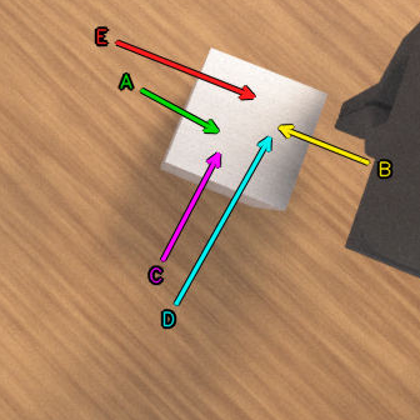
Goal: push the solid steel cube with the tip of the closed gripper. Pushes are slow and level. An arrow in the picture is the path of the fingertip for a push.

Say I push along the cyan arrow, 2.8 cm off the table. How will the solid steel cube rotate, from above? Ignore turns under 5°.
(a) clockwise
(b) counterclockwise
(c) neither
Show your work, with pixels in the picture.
The push goes from (176, 303) to (269, 138).
In the picture, it goes mostly up.
The center of mass is at (234, 135).
The push's line passes right of the center of mass.
Pushing up, right of the center of mass, turns it counterclockwise.
Answer: b
